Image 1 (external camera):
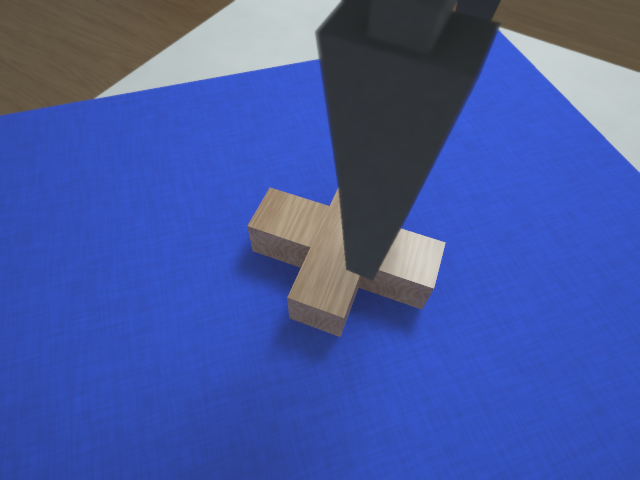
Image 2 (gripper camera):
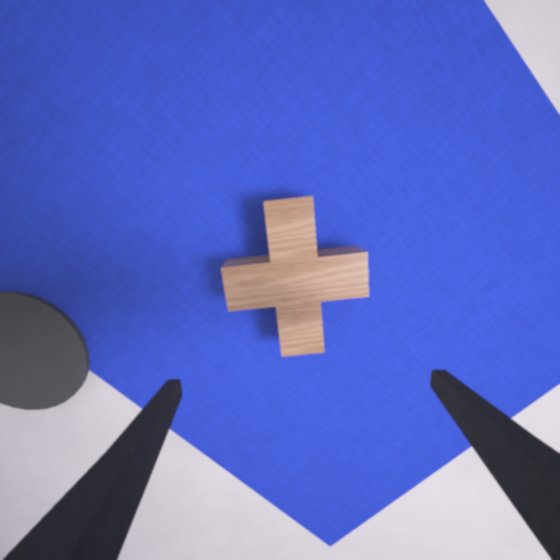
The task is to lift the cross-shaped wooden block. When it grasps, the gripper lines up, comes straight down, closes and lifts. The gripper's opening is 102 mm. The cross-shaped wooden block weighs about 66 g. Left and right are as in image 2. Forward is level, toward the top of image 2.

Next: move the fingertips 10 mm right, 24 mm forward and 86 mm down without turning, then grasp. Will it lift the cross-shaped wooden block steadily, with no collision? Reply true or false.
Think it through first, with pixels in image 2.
Open fingertips: [232, 275] and [385, 270]
Their height above the table: 6 mm
Way in: a finger hits the cross-shaped wooden block at [224, 289].
Answer: false
